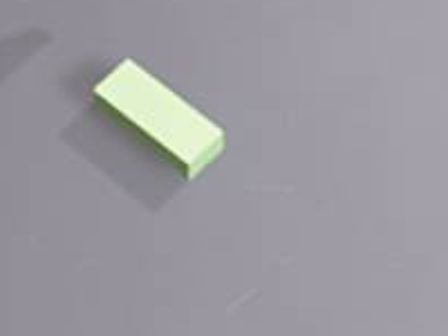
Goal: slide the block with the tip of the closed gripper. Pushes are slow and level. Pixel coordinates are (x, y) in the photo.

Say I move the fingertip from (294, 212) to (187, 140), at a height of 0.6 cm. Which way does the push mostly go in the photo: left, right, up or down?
left

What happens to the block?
It slides along with almost no turn.
